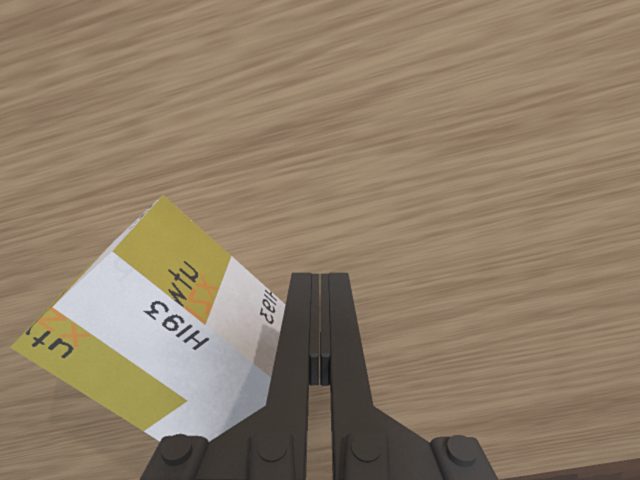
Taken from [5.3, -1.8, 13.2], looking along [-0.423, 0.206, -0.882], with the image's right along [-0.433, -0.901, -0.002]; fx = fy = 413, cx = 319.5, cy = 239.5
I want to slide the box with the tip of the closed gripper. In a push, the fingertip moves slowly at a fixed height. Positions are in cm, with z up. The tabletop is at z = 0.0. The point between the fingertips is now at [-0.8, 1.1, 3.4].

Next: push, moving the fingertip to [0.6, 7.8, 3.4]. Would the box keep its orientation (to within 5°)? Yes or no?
No

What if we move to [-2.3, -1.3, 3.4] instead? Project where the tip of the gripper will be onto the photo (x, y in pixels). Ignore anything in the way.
[416, 296]

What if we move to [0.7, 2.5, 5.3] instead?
[238, 305]

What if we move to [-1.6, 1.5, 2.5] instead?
[319, 294]

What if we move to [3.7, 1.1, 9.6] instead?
[134, 302]
